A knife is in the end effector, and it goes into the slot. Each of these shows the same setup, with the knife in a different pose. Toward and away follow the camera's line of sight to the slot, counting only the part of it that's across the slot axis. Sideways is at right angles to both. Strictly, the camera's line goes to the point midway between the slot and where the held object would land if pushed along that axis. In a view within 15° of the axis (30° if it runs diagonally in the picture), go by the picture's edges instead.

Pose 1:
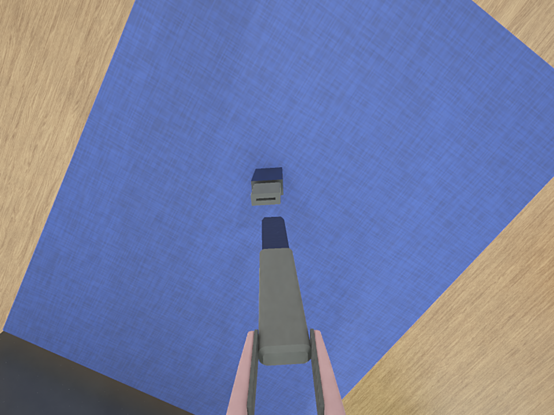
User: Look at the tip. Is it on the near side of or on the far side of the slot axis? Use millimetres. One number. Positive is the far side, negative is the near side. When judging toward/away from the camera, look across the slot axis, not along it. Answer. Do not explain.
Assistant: 1.8
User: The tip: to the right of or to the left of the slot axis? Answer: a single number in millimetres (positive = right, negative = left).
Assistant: 8.6
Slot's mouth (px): (265, 199)

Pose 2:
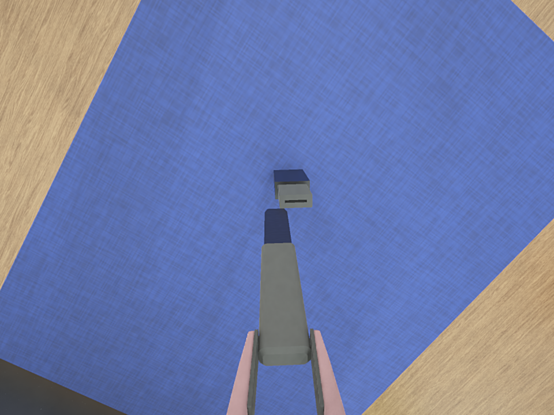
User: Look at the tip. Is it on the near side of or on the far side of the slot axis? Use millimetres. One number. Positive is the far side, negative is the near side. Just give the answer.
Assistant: 0.3
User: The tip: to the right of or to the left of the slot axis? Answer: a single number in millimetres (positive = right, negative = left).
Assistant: -19.4
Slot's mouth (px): (295, 201)

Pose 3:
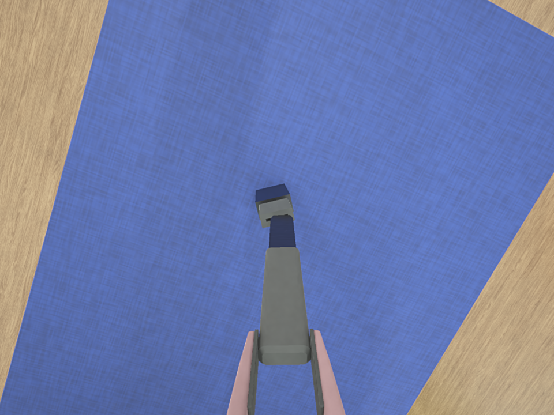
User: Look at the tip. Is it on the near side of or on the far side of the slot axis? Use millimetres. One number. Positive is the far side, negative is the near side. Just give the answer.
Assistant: -1.5
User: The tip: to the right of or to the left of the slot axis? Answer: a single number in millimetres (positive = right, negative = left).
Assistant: 4.6
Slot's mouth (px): (277, 217)

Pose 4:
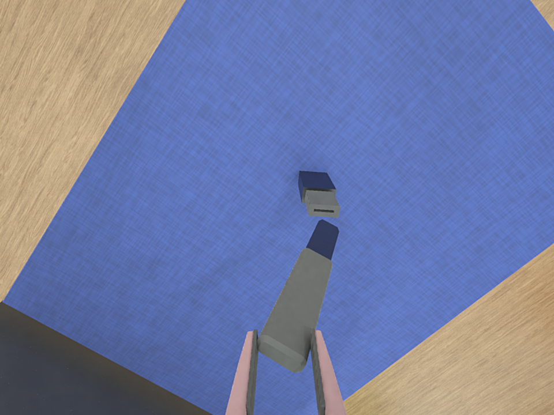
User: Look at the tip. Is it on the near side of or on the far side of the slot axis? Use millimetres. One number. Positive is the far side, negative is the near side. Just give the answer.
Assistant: -2.0
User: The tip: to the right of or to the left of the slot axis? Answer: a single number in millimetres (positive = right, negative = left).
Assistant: 0.9
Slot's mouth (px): (324, 210)

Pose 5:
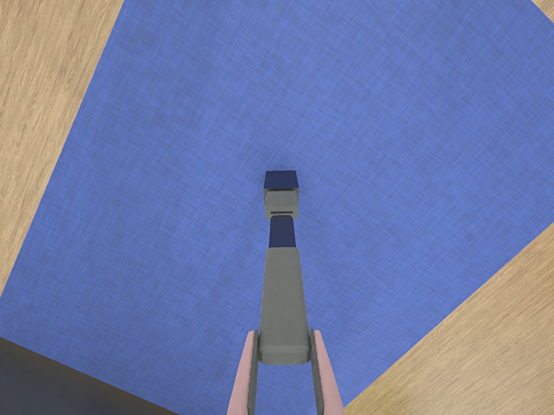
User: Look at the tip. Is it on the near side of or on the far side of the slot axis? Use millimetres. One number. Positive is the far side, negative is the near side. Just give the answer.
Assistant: 0.0
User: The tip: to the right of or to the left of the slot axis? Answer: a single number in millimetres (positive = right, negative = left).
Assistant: 0.0
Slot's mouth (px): (281, 212)

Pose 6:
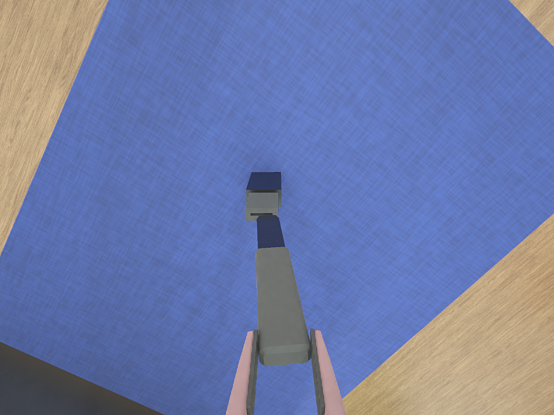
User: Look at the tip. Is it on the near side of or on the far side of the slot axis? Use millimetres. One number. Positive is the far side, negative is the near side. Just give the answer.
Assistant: -1.9
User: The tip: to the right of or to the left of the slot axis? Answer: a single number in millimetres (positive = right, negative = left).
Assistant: 5.3
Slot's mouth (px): (261, 214)

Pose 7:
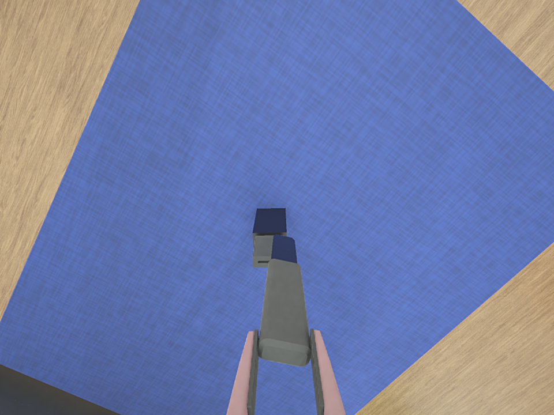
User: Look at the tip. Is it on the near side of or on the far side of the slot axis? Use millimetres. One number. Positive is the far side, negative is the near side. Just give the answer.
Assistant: -27.9
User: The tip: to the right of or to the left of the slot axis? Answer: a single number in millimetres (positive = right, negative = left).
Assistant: 14.0
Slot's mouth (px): (268, 261)
